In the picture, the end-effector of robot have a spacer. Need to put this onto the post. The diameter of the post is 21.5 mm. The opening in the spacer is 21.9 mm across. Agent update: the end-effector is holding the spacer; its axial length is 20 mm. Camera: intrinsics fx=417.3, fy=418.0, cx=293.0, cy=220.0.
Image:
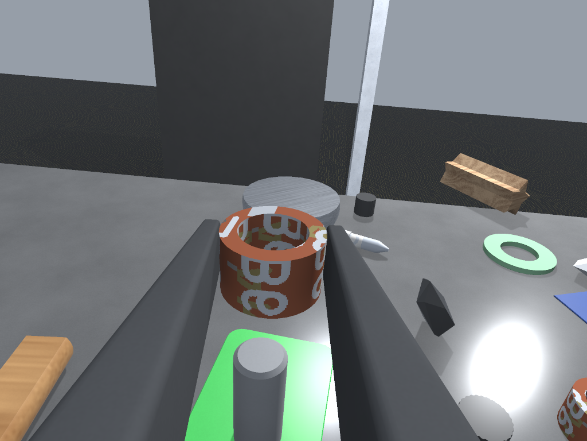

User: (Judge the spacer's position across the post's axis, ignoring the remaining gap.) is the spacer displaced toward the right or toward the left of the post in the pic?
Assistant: toward the right
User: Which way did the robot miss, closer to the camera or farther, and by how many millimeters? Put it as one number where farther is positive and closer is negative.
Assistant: -8.3 mm
